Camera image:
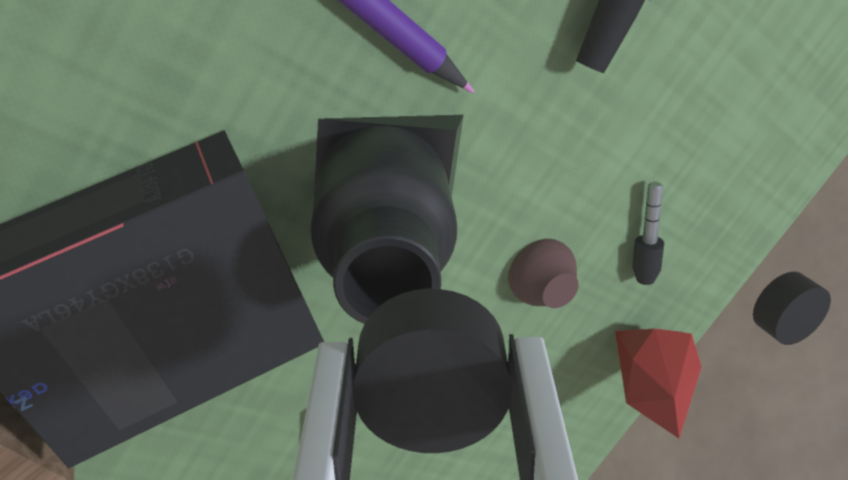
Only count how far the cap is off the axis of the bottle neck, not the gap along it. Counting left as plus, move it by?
9.8 mm

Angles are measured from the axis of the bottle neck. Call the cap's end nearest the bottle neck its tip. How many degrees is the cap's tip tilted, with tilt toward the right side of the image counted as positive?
4°

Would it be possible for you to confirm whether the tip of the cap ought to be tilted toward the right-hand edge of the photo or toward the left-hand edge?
It ought to be tilted toward the left-hand edge.

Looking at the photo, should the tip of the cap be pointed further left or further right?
It should be pointed further left.

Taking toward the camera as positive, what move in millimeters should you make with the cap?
2.3 mm

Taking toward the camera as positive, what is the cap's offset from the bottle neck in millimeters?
-2.3 mm
